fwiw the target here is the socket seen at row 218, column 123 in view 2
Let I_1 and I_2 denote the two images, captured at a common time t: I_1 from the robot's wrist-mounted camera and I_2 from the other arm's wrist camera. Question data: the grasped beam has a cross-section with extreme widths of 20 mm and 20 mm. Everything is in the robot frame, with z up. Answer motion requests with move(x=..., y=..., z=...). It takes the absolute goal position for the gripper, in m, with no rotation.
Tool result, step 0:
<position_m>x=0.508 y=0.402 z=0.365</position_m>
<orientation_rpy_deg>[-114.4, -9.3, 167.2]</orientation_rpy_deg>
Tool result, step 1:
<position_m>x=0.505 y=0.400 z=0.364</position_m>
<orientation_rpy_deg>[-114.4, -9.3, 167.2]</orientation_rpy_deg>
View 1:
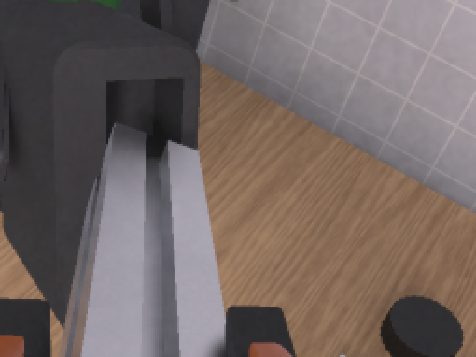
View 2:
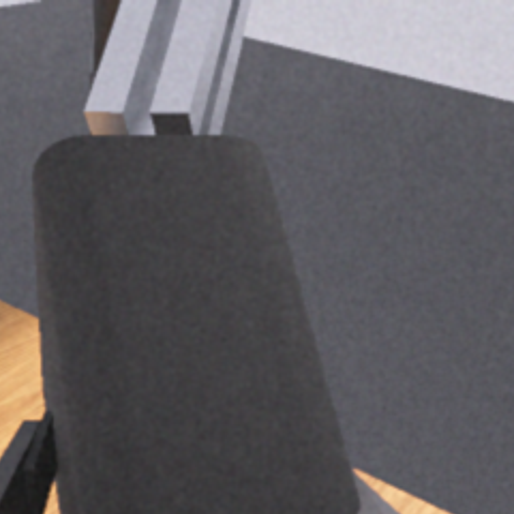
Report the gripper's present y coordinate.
0.400 m
